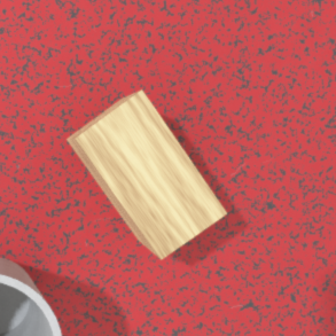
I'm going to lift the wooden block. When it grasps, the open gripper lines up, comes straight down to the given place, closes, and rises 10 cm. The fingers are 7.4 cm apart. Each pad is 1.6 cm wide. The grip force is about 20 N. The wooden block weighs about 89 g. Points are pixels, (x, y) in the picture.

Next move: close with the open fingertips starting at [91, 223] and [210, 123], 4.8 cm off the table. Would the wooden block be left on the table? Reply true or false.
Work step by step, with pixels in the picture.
Way in: clear.
The fingers overlap it by 0.8 cm from their tips.
Width at the pads: 3.8 cm
Once gripped, the pads press on it head-on.
Weight: about 89 g
Center of mass: [140, 173], 0.1 cm horizontally from the middle of where it's gripped
The pads can hold that.
Answer: false
